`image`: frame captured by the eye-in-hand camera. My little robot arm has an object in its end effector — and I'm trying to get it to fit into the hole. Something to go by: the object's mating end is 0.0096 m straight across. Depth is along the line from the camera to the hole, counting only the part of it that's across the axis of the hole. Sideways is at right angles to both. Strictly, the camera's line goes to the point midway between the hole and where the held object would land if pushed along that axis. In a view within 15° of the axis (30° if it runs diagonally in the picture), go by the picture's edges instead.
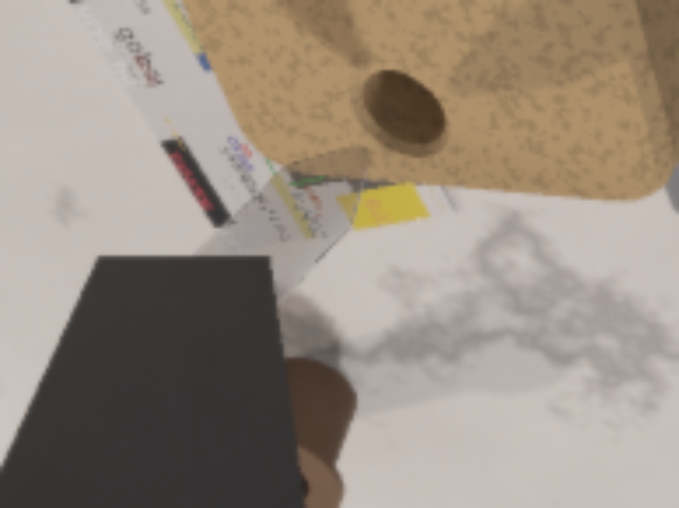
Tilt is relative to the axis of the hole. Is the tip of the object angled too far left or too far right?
Too far right
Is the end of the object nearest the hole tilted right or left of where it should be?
right
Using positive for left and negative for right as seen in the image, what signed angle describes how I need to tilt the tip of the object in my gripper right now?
6°
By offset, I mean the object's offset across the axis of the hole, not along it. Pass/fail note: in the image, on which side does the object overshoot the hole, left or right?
Left
